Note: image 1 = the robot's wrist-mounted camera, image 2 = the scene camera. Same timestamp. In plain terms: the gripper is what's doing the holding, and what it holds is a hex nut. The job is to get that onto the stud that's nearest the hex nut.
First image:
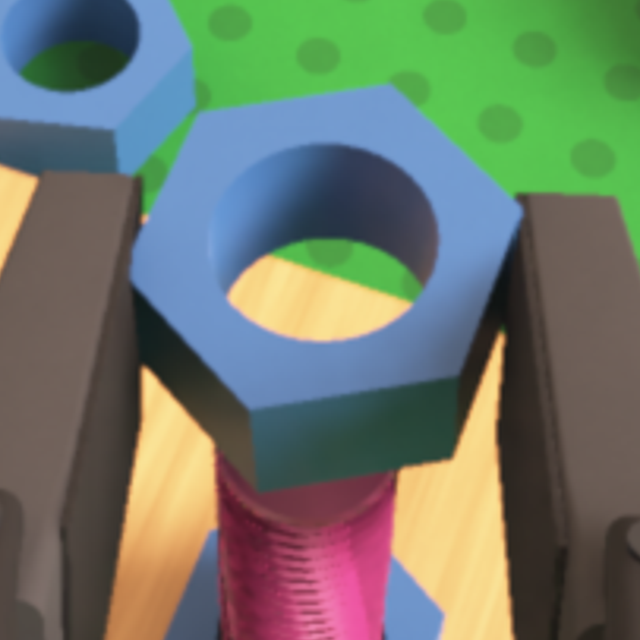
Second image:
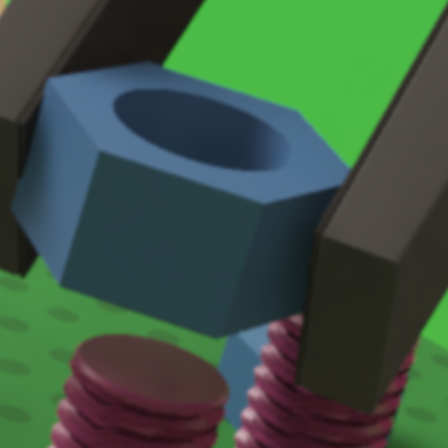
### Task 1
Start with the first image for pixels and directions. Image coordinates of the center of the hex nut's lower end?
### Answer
[327, 331]
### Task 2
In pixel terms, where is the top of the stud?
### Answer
[308, 435]
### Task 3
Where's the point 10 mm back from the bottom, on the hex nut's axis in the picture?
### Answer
[324, 264]
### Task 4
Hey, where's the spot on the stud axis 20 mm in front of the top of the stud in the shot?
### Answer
[311, 322]
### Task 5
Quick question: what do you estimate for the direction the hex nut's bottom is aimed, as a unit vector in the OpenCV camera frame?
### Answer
[0.01, 0.57, 0.82]
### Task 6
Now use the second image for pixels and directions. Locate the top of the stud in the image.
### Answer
[153, 367]
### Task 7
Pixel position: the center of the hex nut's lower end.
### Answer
[160, 261]
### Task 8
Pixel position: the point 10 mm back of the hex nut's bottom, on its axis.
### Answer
[191, 164]
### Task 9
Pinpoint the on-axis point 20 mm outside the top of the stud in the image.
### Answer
[208, 174]
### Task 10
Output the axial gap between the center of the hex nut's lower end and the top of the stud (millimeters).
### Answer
12 mm
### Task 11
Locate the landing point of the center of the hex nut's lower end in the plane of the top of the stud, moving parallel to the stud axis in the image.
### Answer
[128, 374]
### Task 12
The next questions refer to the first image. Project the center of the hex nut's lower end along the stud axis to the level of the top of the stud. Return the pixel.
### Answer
[324, 396]
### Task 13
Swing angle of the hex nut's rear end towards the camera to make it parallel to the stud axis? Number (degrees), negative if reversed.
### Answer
2
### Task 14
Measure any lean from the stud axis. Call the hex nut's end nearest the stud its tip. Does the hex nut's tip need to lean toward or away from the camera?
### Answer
It needs to lean away from the camera.
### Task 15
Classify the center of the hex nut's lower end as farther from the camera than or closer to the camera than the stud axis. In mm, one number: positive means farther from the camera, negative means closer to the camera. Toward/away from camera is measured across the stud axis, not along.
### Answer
4
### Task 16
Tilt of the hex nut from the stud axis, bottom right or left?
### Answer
Right
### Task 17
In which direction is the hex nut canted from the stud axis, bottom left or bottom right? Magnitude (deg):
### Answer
Right, 2°
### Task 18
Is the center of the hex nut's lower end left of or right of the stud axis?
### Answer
Right
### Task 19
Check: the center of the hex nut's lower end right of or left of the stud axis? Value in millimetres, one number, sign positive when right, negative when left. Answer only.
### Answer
1
